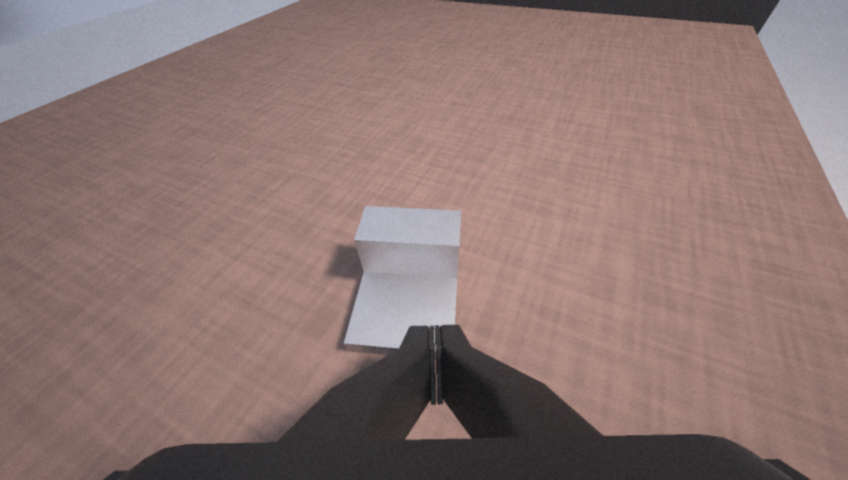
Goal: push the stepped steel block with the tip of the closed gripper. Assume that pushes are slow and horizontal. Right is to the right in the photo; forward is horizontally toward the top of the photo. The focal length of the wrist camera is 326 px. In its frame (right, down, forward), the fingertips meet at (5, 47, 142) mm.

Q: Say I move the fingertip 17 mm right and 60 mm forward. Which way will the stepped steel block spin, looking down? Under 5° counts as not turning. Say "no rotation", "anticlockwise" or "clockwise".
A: anticlockwise
